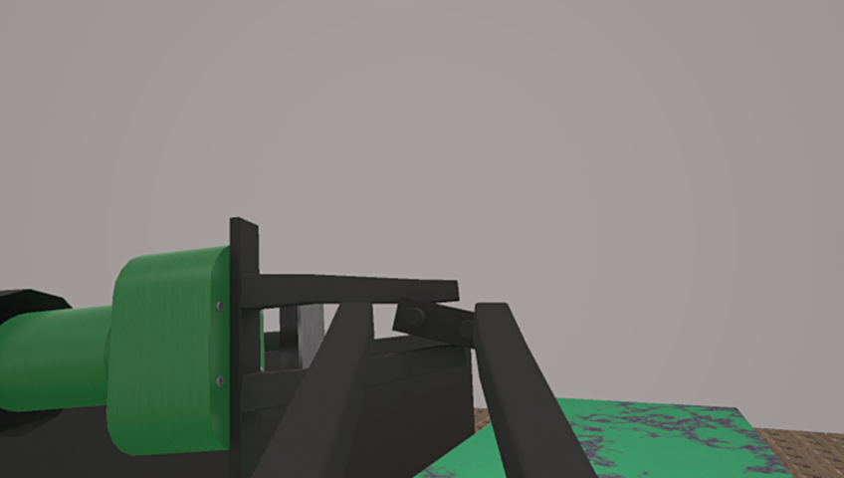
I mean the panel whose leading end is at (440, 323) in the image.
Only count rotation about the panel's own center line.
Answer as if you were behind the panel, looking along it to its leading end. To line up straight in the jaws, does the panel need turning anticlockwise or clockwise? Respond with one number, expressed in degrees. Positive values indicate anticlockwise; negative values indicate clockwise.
-17

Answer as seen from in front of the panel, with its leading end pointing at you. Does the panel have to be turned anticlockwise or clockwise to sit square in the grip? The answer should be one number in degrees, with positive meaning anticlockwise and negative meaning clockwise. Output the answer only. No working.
17
